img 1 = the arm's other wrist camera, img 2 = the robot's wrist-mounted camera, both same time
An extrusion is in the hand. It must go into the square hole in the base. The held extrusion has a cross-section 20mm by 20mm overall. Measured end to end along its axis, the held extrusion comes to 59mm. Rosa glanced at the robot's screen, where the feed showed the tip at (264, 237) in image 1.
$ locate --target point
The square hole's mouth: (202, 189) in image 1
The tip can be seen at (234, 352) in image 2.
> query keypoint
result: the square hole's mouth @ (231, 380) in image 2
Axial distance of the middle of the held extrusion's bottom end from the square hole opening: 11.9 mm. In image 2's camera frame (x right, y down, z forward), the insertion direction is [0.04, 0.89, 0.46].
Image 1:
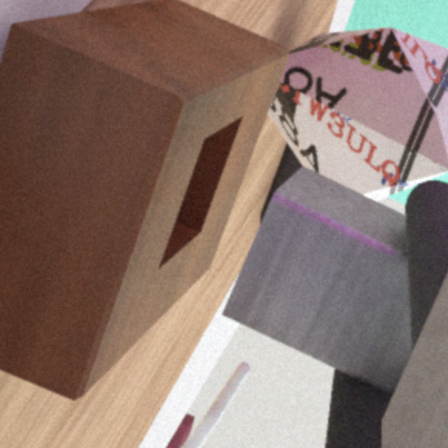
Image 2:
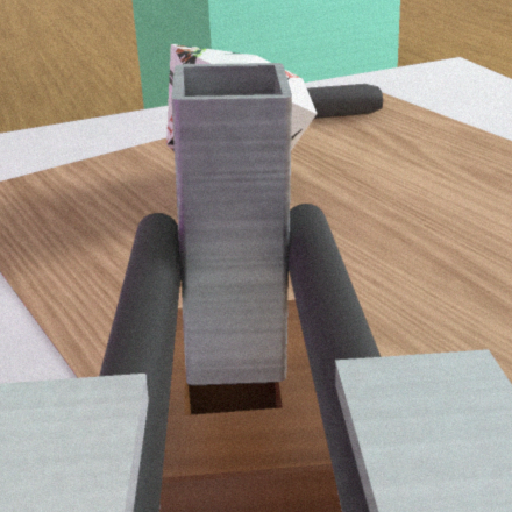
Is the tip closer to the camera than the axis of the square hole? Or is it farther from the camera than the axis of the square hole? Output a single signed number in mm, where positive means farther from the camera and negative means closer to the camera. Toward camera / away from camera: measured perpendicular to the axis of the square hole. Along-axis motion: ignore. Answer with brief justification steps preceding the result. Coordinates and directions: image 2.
Image 2: tip at (234, 352), square hole at (231, 380)
Image 1: tip at (264, 237), square hole at (202, 189)
Let g be the gap along the axis, d the offset away from image 2's camera, and s the offset to the right in image 2
s ≈ 1.1 mm
In image 2 it looks 5.7 mm out along the axis: 0.78 g + 0.62 d = 5.7
In image 1 it looks 10.7 mm out along the axis: 0.98 g + 0.18 d + 0.06 s = 10.7
Solving: g = 11.9 mm, d = -5.8 mm
Final answer: -5.8
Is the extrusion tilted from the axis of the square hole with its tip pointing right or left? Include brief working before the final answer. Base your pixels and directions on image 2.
Tip at (234, 352)
50 mm back along its center line: (231, 126)
If it were straight, that would be at (220, 126)
The difference has a component of 11.1 px right
At about 5.56 px/mm, that's 11.1 / 5.56 = 2.0 mm
Its tail end leans asin(2.0 / 50) = 2° that way, so its tip points left
Final answer: left
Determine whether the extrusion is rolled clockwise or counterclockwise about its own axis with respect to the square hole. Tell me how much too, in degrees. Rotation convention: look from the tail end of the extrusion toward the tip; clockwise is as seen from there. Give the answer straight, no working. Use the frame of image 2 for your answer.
clockwise, 1 deg
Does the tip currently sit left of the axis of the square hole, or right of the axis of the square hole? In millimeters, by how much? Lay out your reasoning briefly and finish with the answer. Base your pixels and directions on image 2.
Tip at (234, 352), square hole at (231, 380)
Gap along the axis ≈ 11.9 mm
Pushed straight in, it lands at (237, 397)
Its miss has a component of 5.1 px right
Scale that way ≈ 4.58 px/mm
Offset = 5.1 / 4.58 = 1.1 mm
Final answer: right, 1.1 mm
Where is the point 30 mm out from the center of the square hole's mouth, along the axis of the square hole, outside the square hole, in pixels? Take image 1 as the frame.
(386, 268)
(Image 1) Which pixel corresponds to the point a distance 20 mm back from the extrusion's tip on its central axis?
(388, 296)
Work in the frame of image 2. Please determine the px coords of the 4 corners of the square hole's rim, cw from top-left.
(185, 355), (274, 349), (282, 407), (184, 415)
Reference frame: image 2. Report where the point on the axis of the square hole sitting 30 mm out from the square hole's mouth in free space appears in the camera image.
(223, 263)
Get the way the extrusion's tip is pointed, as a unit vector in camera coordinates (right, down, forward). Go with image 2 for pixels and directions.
[0.00, 0.89, 0.46]
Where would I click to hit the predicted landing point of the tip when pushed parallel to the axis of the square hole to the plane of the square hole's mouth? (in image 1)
(188, 205)
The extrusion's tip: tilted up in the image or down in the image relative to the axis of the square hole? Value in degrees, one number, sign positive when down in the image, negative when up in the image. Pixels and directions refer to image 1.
-2
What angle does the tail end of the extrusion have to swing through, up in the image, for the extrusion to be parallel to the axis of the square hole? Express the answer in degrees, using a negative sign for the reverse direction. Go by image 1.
2
